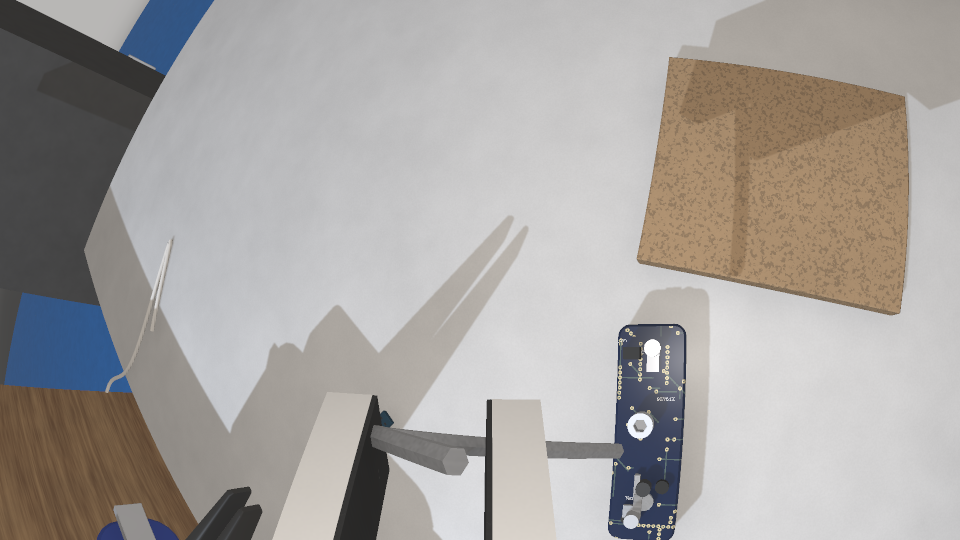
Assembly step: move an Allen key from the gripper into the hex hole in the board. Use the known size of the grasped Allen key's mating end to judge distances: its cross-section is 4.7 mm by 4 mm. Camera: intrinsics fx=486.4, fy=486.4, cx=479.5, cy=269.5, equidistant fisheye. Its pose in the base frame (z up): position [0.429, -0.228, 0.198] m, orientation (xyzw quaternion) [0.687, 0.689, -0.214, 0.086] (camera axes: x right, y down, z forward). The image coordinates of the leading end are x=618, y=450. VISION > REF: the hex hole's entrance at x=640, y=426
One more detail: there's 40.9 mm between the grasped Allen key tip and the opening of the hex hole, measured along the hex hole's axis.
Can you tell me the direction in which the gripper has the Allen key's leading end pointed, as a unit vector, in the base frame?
[0.13, 0.48, -0.86]
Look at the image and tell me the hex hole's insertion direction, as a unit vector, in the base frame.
[0.00, 0.00, -1.00]
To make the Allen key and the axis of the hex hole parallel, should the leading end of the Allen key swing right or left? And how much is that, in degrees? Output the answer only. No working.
left, 29°
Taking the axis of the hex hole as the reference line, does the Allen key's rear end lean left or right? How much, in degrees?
left, 29°
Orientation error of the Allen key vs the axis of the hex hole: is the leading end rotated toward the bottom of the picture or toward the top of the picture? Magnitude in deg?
down, 9°
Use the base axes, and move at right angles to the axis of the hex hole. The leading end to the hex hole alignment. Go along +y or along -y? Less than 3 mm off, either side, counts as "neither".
neither
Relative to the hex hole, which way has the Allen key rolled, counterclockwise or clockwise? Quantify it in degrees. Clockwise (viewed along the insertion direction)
0°
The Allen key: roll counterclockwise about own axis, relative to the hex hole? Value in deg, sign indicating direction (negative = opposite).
0
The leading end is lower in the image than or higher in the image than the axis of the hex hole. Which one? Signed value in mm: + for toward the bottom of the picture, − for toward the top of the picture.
1.6
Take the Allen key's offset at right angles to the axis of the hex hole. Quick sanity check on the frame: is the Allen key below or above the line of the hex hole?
Below
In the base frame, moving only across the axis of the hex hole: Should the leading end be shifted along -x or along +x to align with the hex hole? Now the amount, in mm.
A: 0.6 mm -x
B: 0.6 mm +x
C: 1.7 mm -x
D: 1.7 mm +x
C
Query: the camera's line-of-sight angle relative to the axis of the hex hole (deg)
9°
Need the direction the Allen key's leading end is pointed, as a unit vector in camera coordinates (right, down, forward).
[0.79, 0.27, 0.55]
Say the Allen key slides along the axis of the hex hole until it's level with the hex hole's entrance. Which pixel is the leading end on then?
x=634, y=430
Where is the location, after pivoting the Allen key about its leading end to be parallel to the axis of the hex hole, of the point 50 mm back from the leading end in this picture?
x=577, y=498
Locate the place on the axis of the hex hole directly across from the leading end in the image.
x=625, y=445
